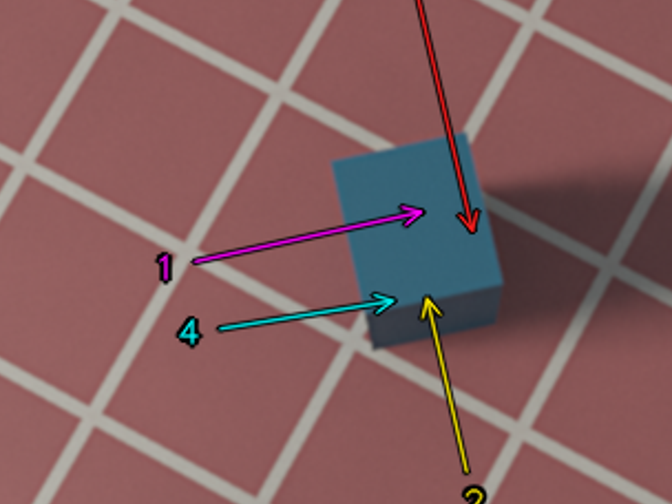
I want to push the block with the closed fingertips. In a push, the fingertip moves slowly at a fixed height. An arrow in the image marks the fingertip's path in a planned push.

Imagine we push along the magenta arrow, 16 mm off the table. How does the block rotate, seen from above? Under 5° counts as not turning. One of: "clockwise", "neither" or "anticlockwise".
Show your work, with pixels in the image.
The push goes from (194, 261) to (421, 212).
In the image, it goes mostly right.
The center of mass is at (417, 247).
The push's line passes above the center of mass.
Pushing right, above the center of mass, turns it clockwise.
Answer: clockwise
